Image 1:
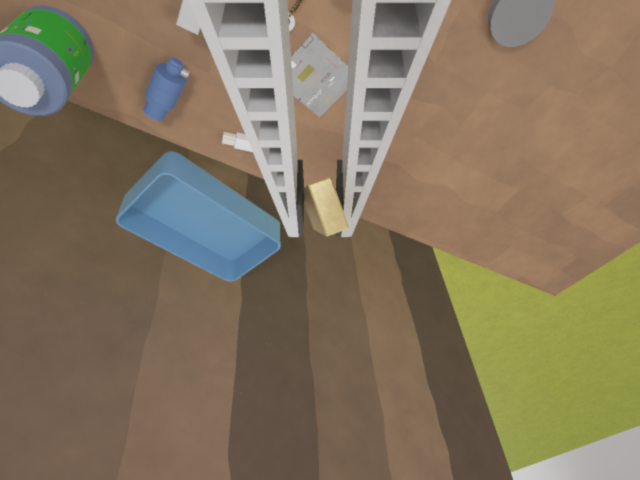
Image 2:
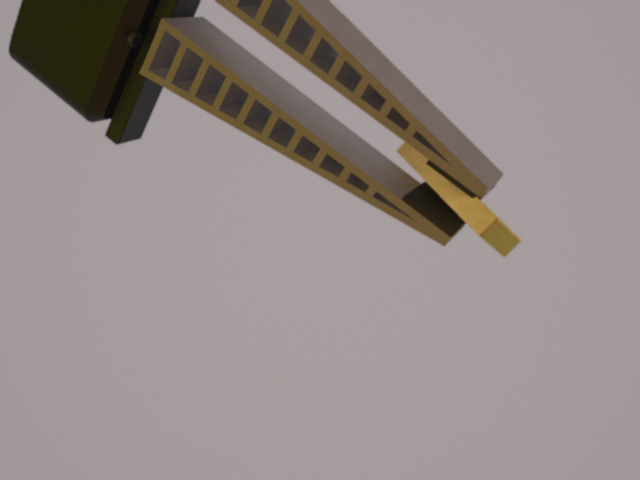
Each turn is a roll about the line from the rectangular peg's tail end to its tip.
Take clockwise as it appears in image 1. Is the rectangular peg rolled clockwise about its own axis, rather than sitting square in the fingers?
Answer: No
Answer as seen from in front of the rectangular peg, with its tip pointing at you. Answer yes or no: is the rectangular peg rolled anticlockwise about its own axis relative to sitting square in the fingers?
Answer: No
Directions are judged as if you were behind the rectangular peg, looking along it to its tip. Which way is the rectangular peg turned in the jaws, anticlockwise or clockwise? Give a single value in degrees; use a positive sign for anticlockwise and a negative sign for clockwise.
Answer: 20
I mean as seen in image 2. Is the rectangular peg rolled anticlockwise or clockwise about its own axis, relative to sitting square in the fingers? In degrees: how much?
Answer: 20° clockwise
